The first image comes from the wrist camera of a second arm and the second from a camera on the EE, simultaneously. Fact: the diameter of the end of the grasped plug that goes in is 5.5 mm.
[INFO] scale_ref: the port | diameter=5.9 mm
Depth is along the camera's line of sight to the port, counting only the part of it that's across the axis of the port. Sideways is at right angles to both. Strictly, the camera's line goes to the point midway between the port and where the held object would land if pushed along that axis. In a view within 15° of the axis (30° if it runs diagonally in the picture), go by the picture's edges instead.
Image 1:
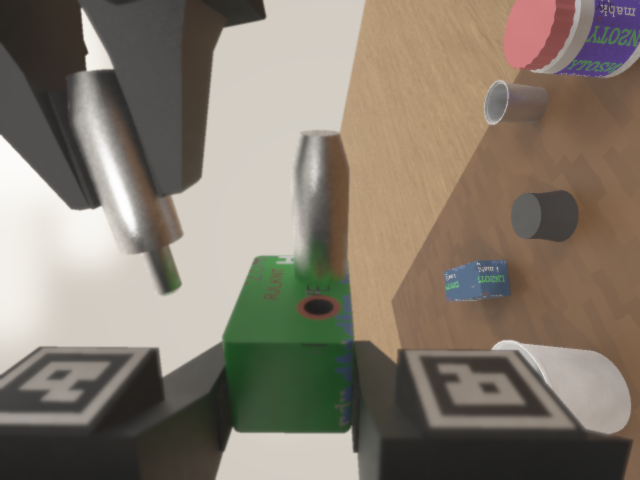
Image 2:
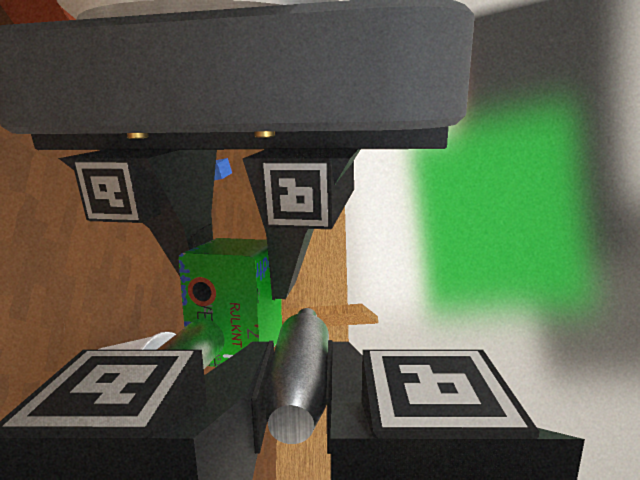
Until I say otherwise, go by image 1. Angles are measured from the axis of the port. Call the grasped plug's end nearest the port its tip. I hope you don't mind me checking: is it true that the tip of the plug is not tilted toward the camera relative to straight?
No
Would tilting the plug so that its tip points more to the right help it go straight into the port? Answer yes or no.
no
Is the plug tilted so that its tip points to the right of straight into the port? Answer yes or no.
yes
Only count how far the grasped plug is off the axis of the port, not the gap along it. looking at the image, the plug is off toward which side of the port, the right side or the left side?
the left side
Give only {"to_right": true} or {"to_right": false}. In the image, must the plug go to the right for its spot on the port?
{"to_right": true}
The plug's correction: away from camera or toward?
Toward the camera.
